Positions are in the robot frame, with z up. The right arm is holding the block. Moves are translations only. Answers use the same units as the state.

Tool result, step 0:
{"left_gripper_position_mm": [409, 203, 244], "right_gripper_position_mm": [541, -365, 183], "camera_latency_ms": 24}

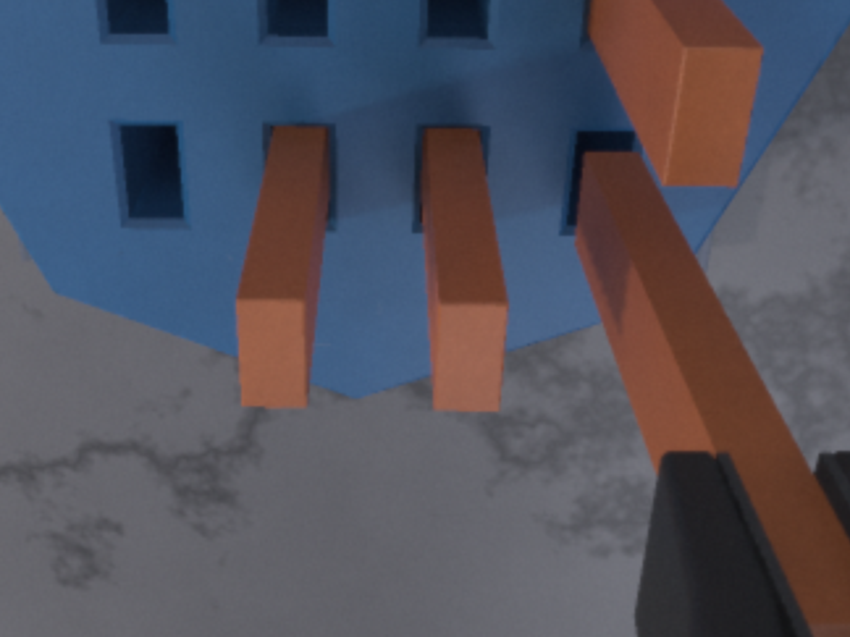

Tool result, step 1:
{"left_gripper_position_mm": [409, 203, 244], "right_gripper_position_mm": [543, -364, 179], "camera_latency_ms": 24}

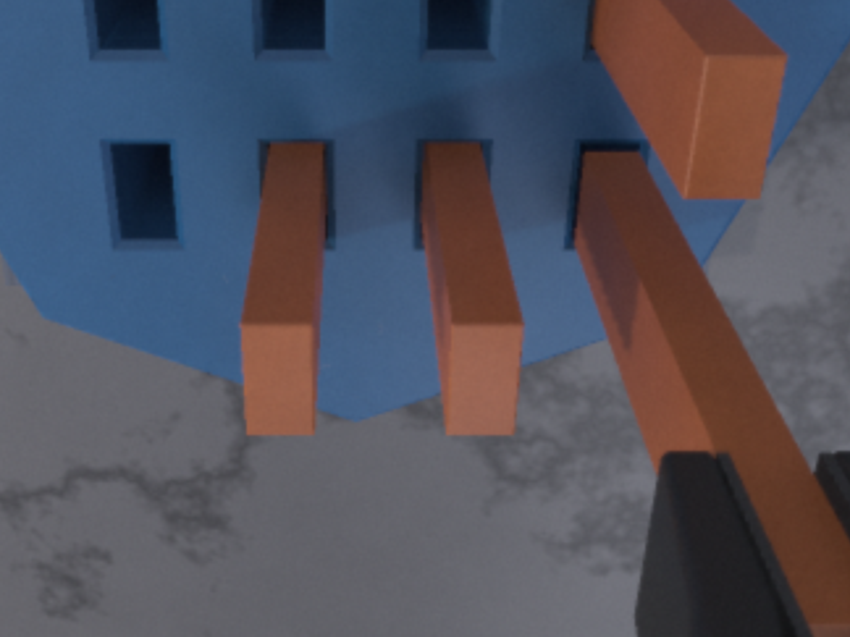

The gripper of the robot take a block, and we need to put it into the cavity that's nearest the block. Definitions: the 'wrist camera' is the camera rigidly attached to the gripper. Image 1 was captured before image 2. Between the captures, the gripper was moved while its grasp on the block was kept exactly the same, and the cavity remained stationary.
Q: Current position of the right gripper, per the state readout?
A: [543, -364, 179]
